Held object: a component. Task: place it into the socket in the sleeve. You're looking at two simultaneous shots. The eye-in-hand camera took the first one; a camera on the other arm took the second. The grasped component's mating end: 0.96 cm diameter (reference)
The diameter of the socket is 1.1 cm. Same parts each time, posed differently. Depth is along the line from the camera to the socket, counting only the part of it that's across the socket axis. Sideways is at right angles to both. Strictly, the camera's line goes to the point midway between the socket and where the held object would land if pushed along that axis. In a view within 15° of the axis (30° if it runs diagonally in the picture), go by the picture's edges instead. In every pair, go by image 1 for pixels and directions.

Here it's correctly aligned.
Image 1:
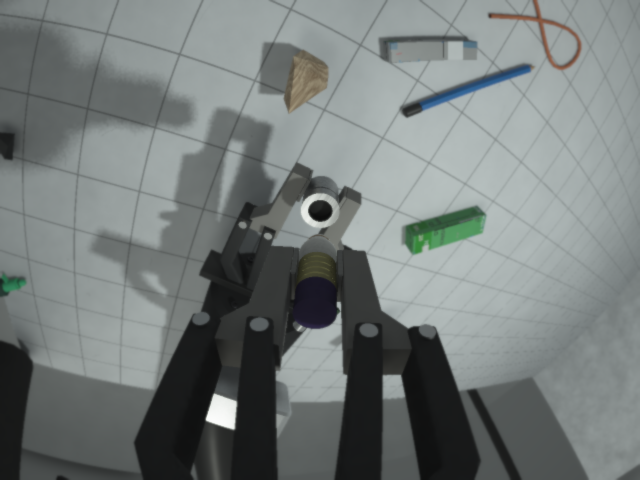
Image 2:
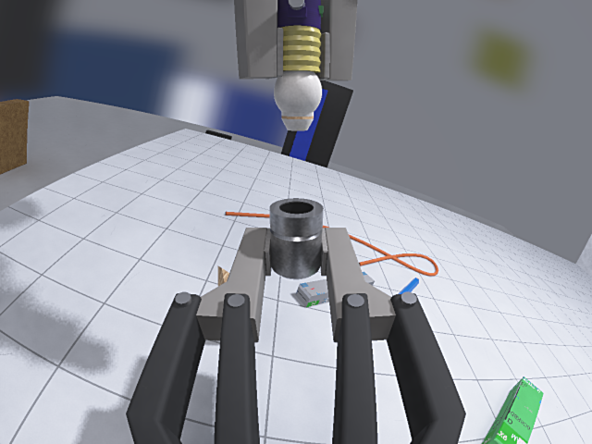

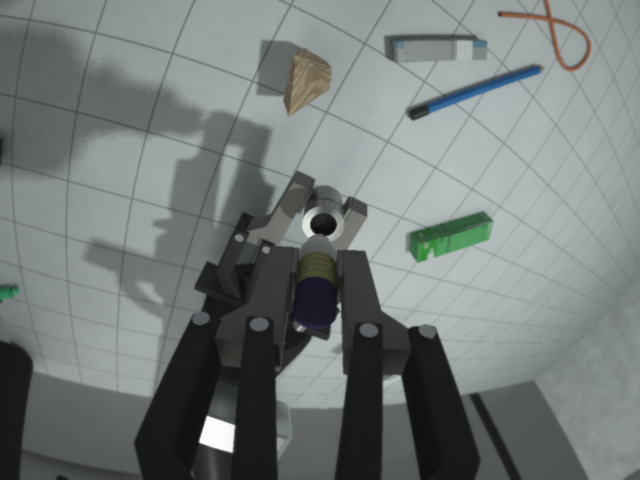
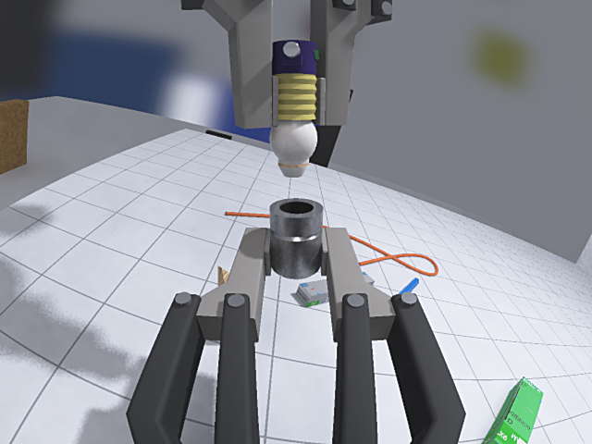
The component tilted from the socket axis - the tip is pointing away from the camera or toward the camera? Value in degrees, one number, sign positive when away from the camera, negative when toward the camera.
0
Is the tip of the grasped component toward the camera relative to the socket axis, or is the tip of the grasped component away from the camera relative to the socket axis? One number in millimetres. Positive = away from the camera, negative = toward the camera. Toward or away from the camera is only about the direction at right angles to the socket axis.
+1
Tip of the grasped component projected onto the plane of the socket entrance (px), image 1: [319, 226]

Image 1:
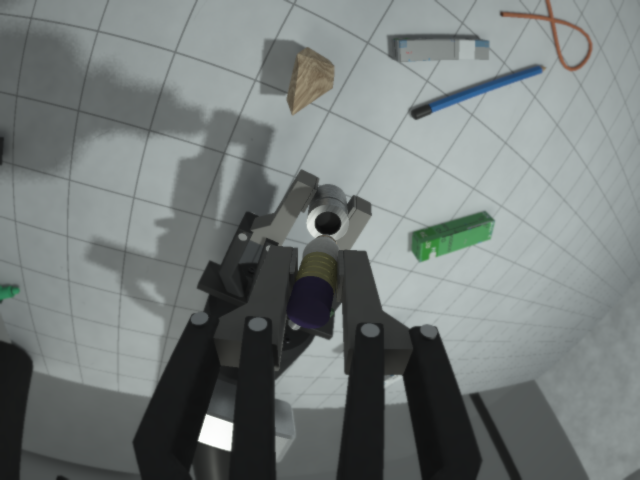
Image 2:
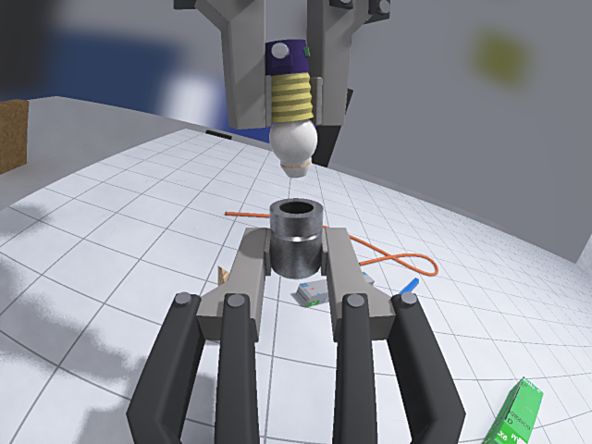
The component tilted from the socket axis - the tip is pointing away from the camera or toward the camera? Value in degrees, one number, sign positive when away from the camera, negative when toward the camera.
0
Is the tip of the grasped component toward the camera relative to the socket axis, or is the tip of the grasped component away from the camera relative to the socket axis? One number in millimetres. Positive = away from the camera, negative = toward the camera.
+1
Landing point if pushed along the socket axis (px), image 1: [326, 226]

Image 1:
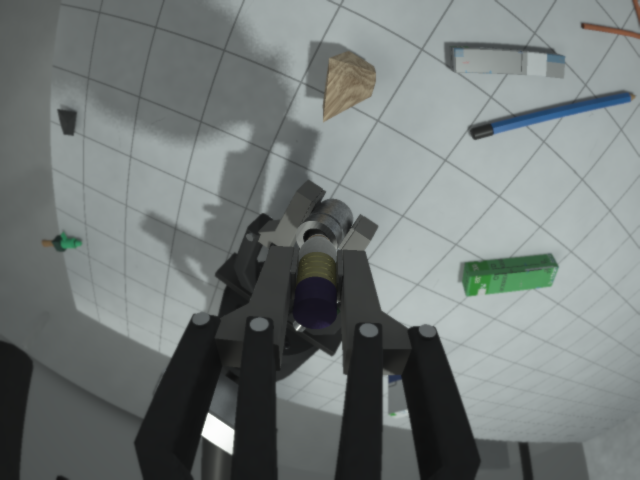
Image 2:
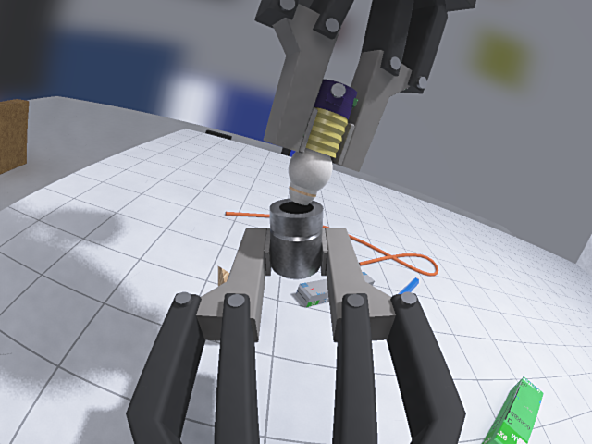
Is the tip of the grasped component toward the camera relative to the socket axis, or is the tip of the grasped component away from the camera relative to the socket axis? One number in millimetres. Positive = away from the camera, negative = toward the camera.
-2
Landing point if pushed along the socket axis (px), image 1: [319, 238]
